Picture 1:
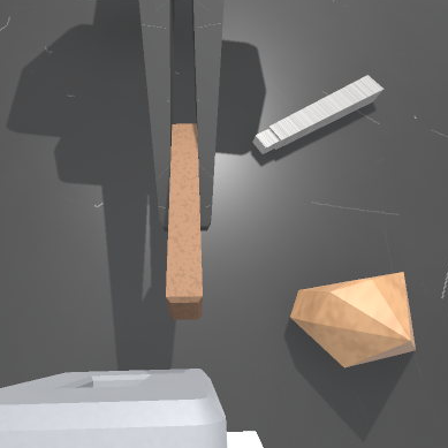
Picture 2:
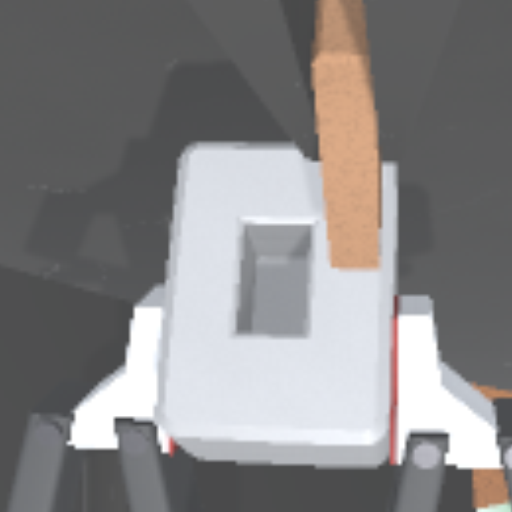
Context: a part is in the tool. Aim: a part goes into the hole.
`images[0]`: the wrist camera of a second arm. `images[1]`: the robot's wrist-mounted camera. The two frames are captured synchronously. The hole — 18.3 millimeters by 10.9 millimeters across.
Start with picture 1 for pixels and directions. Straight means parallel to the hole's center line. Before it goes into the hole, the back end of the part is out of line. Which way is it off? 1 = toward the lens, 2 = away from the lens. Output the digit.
2
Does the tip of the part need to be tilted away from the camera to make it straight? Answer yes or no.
yes
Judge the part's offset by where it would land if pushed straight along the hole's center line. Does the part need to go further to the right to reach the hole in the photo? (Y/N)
N
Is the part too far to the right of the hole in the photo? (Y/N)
Y
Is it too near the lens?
No
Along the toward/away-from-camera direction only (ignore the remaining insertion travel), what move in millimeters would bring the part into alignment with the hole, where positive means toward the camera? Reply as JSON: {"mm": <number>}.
{"mm": 2.6}
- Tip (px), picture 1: (185, 311)
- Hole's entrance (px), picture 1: (110, 380)
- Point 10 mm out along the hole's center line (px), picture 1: (114, 319)
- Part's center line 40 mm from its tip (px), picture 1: (185, 164)
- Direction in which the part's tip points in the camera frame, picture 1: [0.01, 0.79, -0.61]
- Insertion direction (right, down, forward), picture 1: [0.02, 0.89, -0.45]
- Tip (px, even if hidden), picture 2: (357, 229)
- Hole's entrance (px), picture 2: (273, 276)
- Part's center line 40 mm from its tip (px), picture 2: (349, 62)
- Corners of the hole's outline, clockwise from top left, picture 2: (243, 221), (311, 223), (304, 334), (234, 331)
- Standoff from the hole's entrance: 11.4 mm
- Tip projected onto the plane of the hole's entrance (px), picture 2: (360, 253)
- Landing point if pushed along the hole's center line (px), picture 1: (186, 375)
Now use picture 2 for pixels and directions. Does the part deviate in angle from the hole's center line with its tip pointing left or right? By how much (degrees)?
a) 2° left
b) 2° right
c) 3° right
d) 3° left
d
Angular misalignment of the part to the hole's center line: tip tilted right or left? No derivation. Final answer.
Left
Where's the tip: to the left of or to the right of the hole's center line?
Right
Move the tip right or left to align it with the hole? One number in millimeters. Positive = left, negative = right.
14.2
